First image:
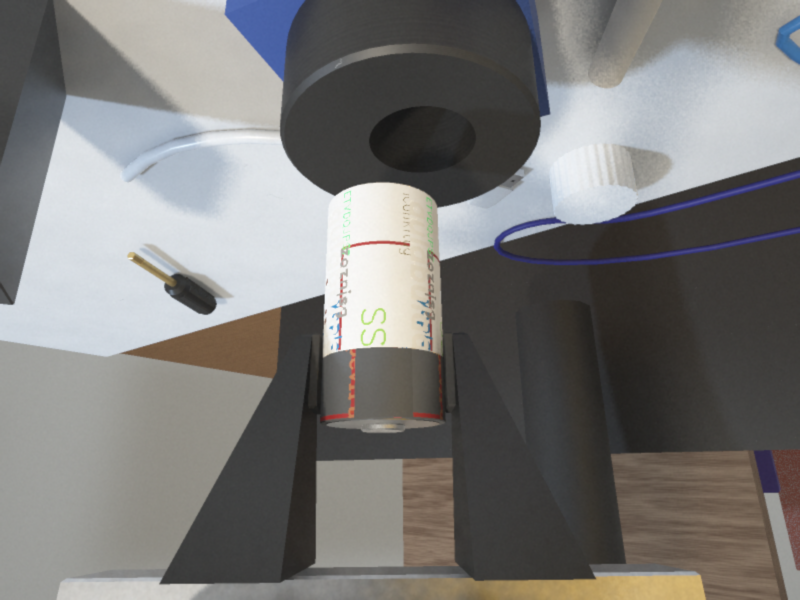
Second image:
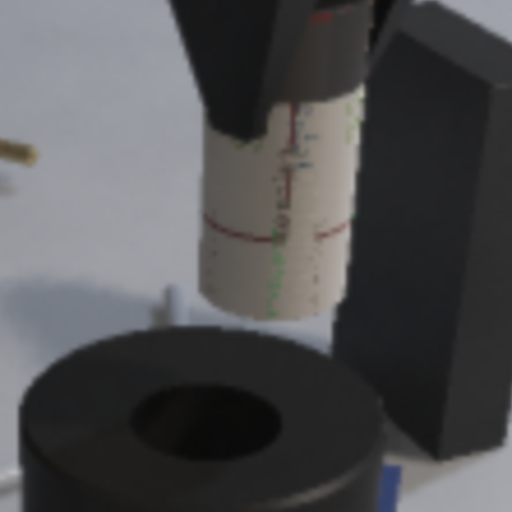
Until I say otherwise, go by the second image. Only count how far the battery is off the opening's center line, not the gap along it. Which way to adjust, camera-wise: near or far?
Near.
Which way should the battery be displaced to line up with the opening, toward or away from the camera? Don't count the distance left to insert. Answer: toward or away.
toward
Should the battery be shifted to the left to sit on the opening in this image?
Yes
